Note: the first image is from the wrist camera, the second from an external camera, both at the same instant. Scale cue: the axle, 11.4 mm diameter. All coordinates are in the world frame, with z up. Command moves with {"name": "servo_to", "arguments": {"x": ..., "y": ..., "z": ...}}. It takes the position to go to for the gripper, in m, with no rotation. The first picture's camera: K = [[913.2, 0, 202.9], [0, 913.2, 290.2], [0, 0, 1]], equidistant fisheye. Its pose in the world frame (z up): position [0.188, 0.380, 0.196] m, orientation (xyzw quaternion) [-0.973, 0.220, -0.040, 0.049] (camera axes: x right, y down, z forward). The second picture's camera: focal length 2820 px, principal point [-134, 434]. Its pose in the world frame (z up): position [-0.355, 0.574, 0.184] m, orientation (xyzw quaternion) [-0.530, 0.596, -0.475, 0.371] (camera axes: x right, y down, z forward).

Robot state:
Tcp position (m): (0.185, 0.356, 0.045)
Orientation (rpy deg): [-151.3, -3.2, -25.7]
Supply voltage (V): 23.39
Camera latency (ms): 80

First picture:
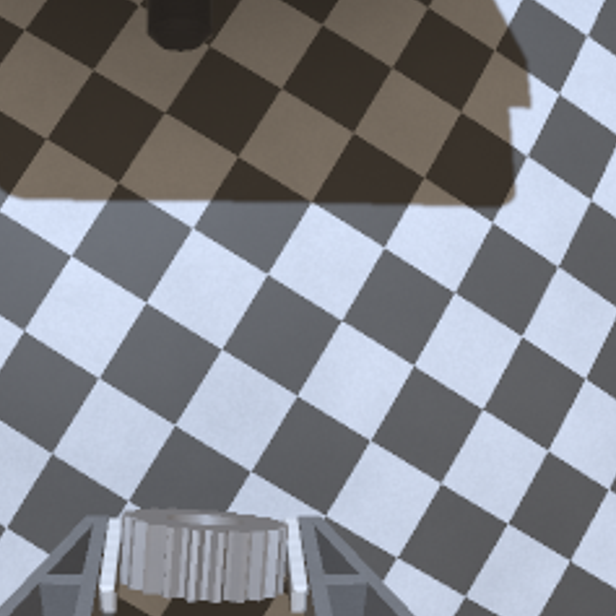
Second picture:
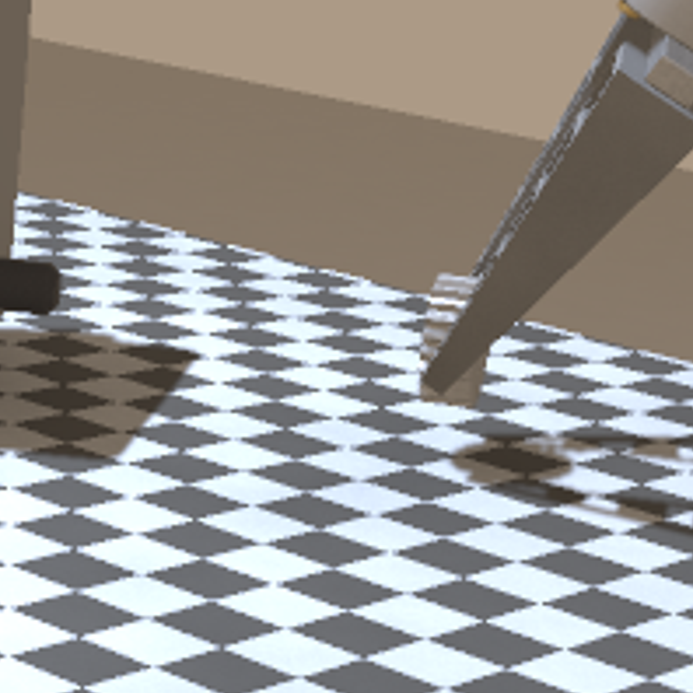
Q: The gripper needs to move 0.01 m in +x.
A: {"name": "servo_to", "arguments": {"x": 0.195, "y": 0.356, "z": 0.045}}
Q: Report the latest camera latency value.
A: 80 ms
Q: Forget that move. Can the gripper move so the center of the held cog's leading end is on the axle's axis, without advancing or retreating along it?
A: {"name": "servo_to", "arguments": {"x": 0.181, "y": 0.358, "z": 0.046}}
